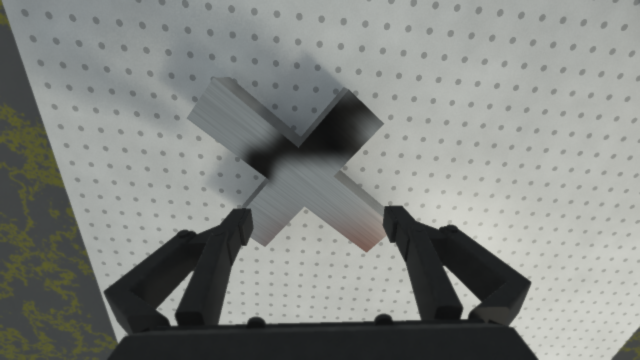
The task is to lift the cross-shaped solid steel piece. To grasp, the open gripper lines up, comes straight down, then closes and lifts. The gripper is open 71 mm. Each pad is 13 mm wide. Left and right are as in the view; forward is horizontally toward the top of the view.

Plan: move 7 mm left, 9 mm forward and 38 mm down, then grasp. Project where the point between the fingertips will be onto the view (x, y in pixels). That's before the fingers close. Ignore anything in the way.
[307, 175]

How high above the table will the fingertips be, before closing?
19 mm

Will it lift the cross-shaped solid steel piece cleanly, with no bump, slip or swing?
Yes.

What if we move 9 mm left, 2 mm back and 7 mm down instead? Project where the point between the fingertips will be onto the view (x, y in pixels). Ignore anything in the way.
[302, 213]

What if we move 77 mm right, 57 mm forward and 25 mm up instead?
[529, 116]

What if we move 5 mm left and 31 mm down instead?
[310, 191]

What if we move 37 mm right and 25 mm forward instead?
[391, 174]

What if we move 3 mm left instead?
[312, 217]

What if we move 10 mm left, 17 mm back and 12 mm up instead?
[300, 257]

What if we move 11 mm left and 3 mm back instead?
[297, 221]

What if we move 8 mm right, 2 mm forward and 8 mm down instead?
[331, 205]
